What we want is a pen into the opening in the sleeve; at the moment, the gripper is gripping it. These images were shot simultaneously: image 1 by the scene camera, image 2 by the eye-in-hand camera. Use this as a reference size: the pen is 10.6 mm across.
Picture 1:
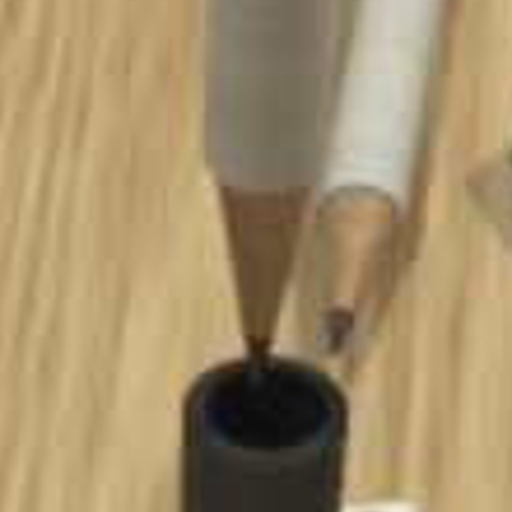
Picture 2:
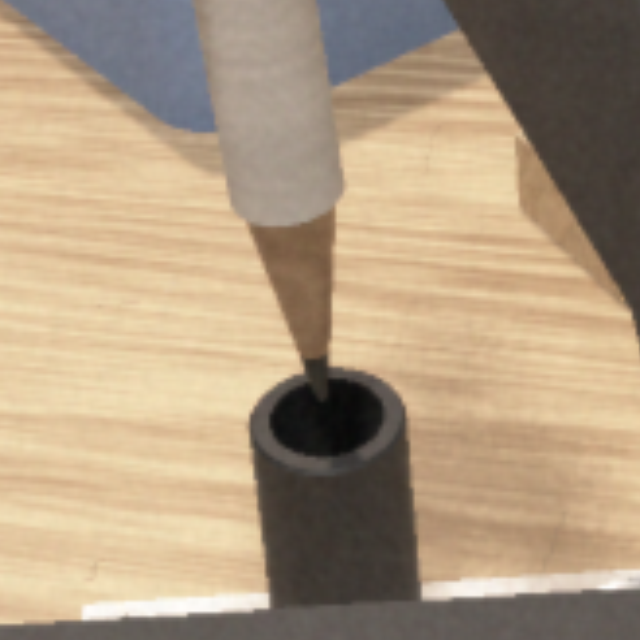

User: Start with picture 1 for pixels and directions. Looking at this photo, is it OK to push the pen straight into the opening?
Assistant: No. Tilt the pen's back end 3° toward the viewer, pivoting on its leading end. Move the pen 1.0 mm to the right. Then guide it straight in.
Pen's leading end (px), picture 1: (256, 380)
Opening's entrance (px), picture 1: (266, 407)
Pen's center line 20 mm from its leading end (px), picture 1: (264, 191)
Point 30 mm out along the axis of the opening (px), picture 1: (282, 132)
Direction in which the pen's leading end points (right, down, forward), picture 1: [0.01, 0.64, 0.77]
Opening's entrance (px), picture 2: (327, 416)
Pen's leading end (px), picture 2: (322, 397)
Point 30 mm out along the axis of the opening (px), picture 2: (299, 153)
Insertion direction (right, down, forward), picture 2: [0.08, 0.92, 0.39]
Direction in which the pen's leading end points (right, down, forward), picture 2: [0.13, 0.91, 0.39]
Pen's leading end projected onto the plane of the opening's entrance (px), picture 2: (325, 423)
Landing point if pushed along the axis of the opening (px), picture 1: (255, 407)
